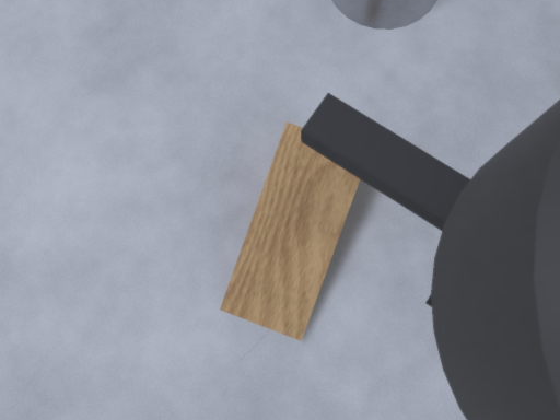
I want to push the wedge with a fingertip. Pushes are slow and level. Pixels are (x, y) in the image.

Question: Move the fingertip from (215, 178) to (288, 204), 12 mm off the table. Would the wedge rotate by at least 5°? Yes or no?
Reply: No
